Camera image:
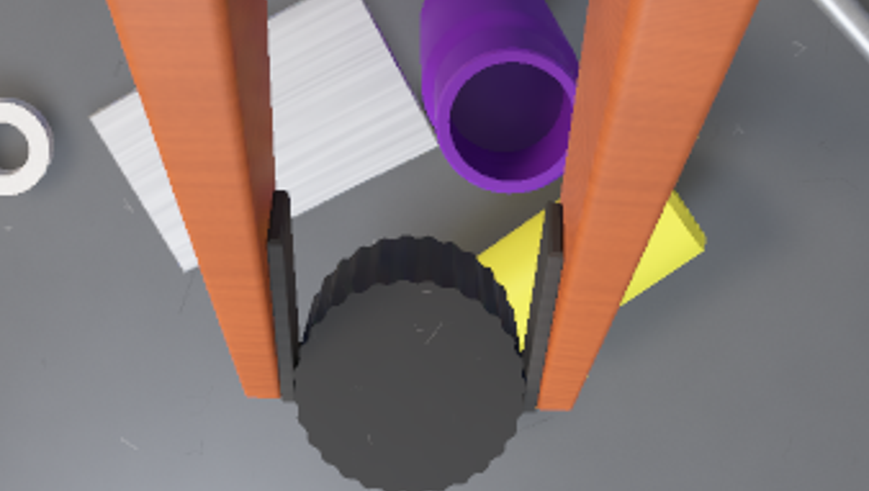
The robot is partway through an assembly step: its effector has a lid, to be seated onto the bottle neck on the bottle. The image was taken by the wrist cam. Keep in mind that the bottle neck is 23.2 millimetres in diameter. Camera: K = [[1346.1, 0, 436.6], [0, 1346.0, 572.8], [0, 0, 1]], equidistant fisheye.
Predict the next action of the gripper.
Tilt the lid's rear end 4 deg farther from the camera, pivoting on its leading end. Shift the lid 18 mm right and 20 mm closer to the camera. Then push it straight on.

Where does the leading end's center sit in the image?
(411, 335)

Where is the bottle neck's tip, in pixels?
(512, 122)

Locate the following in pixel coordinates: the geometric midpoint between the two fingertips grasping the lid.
(409, 382)

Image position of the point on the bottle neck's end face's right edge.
(585, 115)

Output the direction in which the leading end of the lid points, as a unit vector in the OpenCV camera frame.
[0.00, -0.50, 0.87]

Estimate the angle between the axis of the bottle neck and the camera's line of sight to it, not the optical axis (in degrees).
15

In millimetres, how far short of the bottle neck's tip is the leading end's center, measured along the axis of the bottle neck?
Hard to tell when looking along the axis: probably 25 to 47 mm. A look from the side would help.

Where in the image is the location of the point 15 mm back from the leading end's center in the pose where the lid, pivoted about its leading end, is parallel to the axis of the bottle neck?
(411, 383)

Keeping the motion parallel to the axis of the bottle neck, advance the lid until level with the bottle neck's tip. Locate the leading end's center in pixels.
(411, 258)

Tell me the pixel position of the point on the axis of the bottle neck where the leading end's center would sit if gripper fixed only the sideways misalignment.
(528, 180)

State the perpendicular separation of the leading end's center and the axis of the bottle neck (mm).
27
